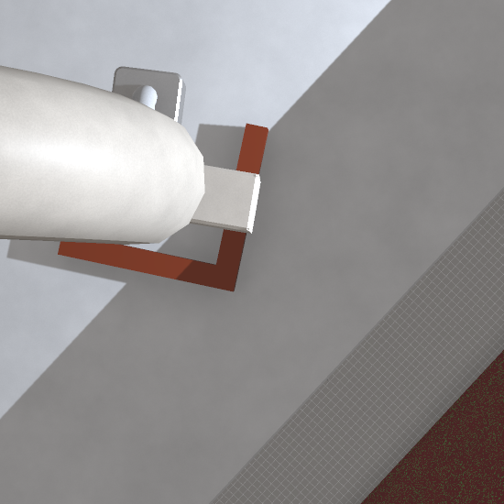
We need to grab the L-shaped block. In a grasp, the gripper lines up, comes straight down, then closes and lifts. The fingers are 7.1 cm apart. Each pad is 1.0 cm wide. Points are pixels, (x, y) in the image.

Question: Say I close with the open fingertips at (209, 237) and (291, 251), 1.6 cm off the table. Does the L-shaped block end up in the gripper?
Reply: Yes.
